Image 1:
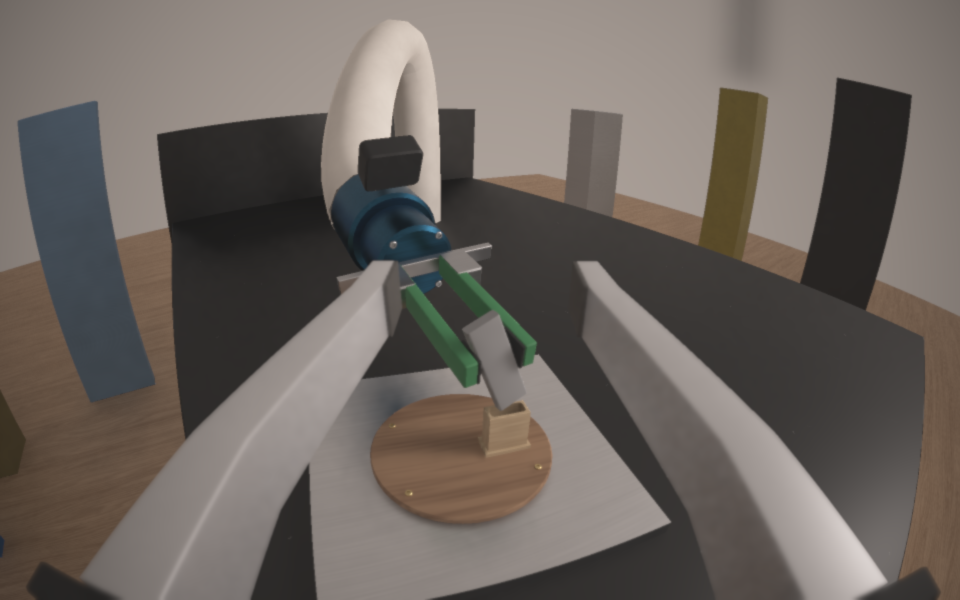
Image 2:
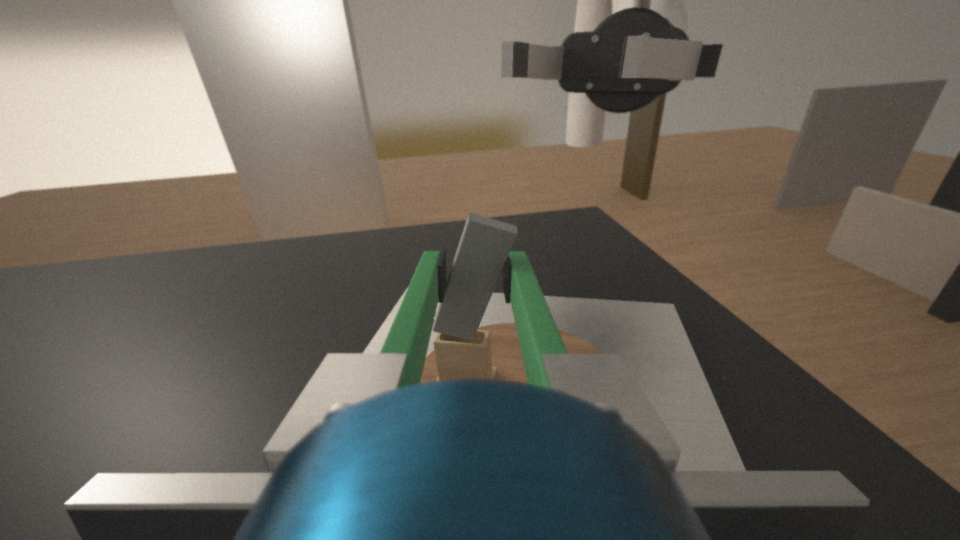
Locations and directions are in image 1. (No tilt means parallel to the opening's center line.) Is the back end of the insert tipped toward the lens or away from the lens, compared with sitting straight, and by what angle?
Toward the lens, 9°
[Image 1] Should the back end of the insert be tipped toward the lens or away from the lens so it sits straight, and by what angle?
Away from the lens, 9°
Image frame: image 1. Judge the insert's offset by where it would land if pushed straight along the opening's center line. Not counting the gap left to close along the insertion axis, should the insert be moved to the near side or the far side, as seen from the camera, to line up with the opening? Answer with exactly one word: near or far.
near
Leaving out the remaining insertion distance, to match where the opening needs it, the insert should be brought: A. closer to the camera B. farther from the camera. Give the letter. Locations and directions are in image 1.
A
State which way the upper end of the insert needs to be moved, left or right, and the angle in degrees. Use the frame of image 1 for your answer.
Right, 19 degrees
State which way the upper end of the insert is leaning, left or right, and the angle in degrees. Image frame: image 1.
Left, 19 degrees
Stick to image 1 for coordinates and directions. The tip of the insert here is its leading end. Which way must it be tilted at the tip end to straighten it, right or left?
left
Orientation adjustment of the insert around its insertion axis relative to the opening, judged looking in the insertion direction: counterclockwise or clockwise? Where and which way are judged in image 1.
clockwise
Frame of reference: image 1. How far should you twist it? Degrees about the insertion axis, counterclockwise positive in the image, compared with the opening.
-12
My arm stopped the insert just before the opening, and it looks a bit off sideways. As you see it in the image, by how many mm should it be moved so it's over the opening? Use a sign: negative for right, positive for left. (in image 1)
+1.8 mm
